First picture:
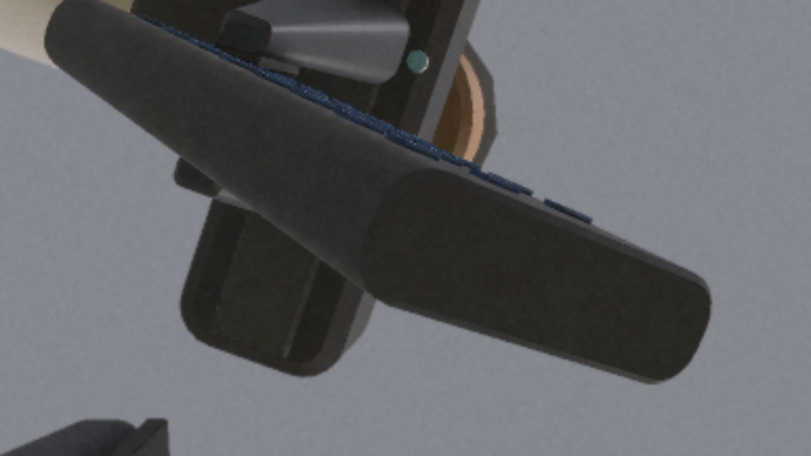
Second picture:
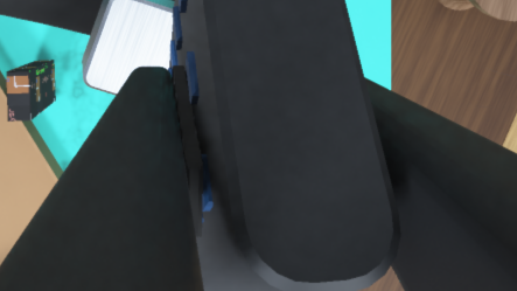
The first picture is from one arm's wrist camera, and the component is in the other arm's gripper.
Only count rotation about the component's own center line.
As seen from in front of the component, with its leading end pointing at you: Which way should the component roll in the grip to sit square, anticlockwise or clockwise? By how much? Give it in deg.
4.5 degrees anticlockwise

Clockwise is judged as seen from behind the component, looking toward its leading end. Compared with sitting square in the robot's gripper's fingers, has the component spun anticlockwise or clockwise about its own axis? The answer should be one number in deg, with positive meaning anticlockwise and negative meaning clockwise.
4.5

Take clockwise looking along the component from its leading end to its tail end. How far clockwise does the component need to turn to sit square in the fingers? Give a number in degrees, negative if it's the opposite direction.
-4.5
